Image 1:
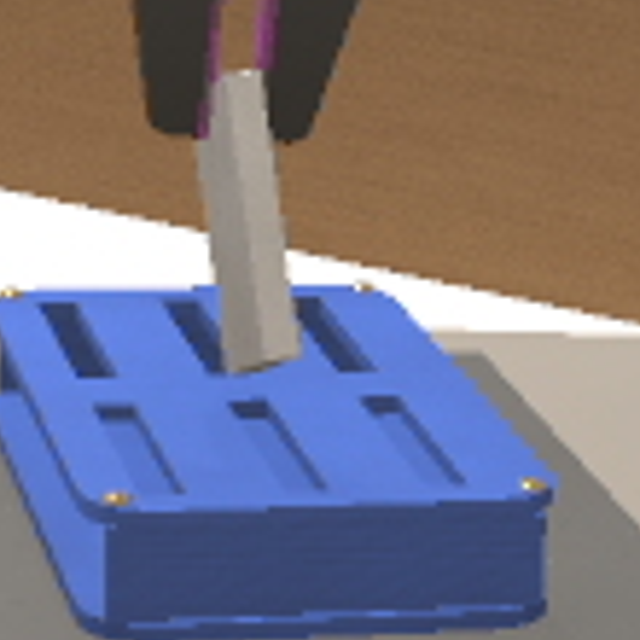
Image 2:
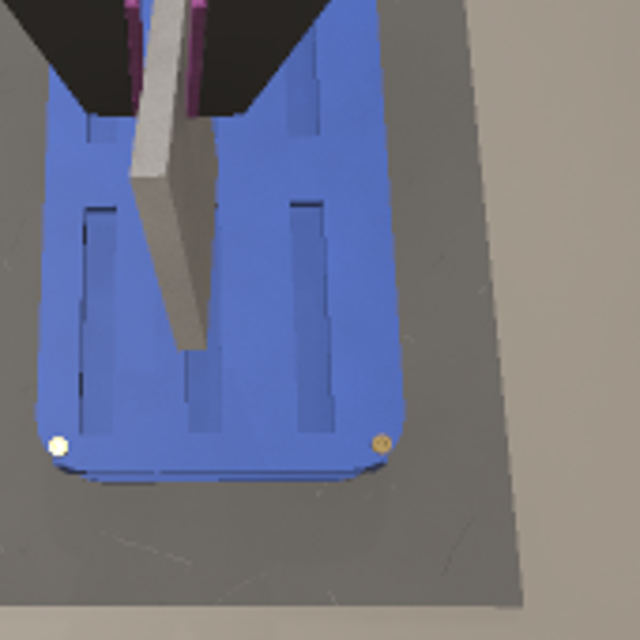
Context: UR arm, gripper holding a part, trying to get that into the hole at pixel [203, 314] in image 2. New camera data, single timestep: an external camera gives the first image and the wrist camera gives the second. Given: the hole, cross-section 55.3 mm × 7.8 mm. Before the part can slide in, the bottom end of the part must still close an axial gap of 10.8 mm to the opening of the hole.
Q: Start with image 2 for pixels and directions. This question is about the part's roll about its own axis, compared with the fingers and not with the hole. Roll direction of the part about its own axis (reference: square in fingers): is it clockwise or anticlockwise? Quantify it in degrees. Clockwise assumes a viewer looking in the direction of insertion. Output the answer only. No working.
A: clockwise, 5 degrees

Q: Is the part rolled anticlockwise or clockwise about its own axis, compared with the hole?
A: clockwise

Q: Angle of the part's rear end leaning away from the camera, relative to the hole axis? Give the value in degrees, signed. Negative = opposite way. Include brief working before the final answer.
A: Lower end at (199, 250)
50 mm back along its center line: (161, 64)
If it were straight, that would be at (191, 139)
The difference has a component of 87.0 px further from the camera
At about 5.28 px/mm, that's 87.0 / 5.28 = 16.5 mm
Its rear end leans asin(16.5 / 50) = 19° that way, so its lower end points nearer to the camera
So: 19

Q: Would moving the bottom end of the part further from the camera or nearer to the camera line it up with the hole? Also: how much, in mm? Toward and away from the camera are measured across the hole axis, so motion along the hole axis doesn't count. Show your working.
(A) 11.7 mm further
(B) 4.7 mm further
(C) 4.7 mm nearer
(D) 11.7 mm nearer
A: Image 2: lower end at (199, 250), hole at (203, 314)
Image 1: lower end at (261, 367), hole at (275, 443)
Let g be the gap along the axis, d the offset away from image 2's camera, and s the offset to the right in image 2
s ≈ 0.1 mm
In image 2 it looks 14.3 mm out along the axis: 0.29 g + 0.96 d = 14.3
In image 1 it looks 13.5 mm out along the axis: 0.96 g + 0.28 d + 0.07 s = 13.5
Solving: g = 10.6 mm, d = 11.7 mm
So: D

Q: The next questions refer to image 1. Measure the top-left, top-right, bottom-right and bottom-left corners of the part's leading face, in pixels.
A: (226, 376), (265, 361), (300, 357), (258, 372)

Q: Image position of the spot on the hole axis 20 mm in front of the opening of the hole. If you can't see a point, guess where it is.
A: (279, 334)

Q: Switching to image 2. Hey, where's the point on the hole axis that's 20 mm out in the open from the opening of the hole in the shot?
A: (201, 286)

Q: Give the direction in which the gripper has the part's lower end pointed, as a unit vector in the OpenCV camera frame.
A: [0.17, 0.54, 0.82]

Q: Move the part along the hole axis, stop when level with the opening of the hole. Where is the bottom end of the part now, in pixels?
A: (200, 267)

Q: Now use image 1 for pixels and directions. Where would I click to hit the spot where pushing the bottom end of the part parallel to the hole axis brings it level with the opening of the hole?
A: (260, 425)

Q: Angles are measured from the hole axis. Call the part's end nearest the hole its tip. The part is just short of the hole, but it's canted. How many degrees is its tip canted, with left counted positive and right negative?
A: -10°

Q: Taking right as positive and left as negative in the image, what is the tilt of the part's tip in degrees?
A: 10°

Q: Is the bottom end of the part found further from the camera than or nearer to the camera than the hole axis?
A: further

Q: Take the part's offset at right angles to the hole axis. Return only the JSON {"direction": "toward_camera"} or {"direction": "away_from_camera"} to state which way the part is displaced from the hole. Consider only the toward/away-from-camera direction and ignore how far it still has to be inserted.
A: {"direction": "away_from_camera"}
